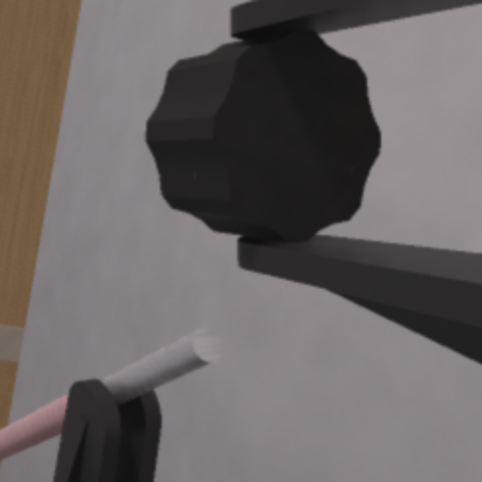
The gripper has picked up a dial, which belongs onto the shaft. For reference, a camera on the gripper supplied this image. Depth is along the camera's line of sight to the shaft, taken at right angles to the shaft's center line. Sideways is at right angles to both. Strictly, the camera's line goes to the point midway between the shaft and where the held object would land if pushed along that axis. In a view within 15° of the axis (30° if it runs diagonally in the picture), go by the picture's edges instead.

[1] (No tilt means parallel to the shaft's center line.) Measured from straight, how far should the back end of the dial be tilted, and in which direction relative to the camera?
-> 13°, away from the camera
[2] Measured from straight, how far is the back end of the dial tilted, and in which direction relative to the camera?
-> 13°, toward the camera
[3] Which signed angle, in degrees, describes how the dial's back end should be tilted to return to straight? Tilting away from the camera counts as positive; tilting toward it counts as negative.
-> +13°
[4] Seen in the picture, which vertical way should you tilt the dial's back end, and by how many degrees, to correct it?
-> Up, 26°
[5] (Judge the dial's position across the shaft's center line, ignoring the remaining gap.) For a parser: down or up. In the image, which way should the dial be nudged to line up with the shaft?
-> down
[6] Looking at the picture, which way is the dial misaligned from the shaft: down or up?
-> Up
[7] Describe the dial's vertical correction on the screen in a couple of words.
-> Move it down
